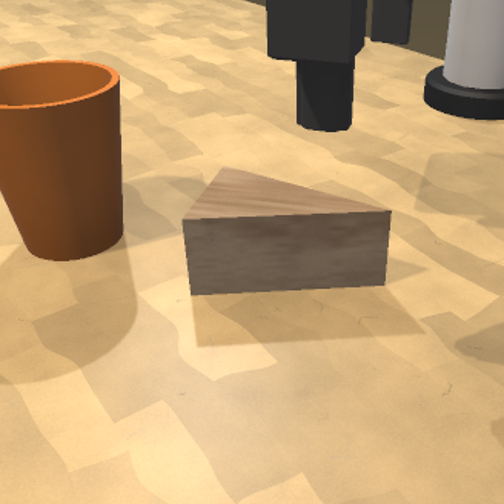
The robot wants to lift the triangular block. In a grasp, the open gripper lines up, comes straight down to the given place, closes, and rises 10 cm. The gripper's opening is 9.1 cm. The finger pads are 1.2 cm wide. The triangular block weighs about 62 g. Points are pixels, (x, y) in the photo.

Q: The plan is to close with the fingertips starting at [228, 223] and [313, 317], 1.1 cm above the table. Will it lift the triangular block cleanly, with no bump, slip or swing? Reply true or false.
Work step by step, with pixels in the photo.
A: Way in: a finger hits the triangular block at [223, 166].
Answer: false
